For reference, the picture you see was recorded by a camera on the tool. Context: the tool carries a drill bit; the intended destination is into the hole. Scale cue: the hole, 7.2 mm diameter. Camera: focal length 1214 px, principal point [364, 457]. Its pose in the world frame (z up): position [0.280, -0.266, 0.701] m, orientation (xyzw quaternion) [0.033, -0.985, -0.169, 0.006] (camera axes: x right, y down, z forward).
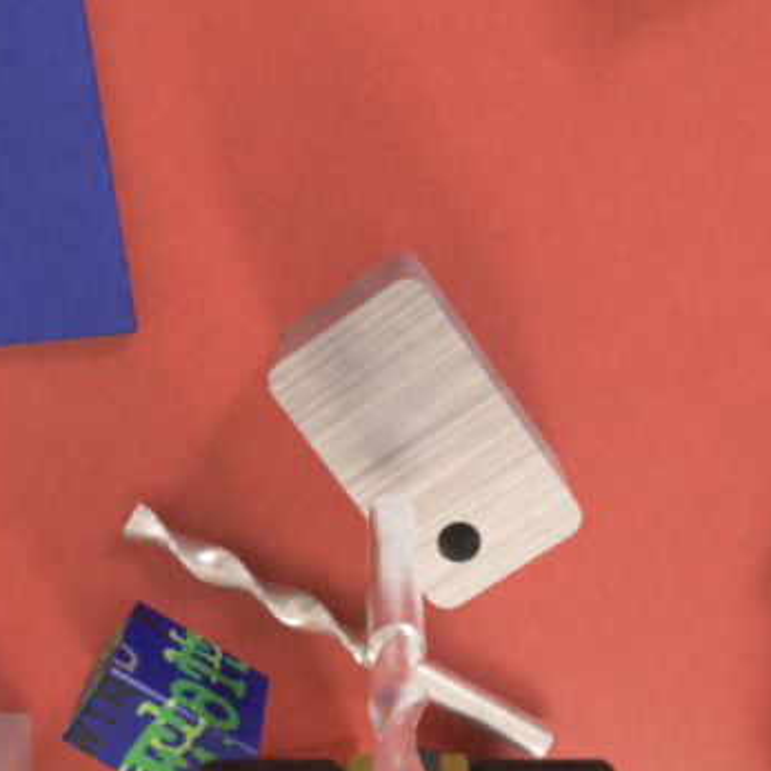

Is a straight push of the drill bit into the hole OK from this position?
Not yet. Tilt the drill bit's tail end 2 degrees to the near side, pivoting on its leading end. Move the drill bit 10 mm right and 11 mm to the far side. Then guide it straight in.
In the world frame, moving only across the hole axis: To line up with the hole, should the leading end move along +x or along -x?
-x
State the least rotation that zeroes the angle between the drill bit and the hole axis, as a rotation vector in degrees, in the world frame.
[2, 0, 0]
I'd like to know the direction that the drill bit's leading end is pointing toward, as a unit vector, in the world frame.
[0.00, -0.04, -1.00]
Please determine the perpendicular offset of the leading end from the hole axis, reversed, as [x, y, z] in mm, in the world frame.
[-11.7, 8.4, 0.0]
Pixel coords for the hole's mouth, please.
[459, 542]
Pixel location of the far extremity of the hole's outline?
[461, 562]
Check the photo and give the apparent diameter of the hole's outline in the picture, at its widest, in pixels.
45
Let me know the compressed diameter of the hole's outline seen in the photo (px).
41
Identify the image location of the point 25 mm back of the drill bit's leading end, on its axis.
[394, 593]
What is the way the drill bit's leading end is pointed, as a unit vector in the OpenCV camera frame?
[0.00, -0.37, 0.93]
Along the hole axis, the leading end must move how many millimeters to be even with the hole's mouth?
10 mm
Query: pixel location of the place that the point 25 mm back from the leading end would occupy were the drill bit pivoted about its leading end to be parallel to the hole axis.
[395, 585]
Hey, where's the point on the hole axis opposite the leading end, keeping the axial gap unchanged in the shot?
[464, 569]
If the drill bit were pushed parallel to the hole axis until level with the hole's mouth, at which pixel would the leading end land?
[390, 488]
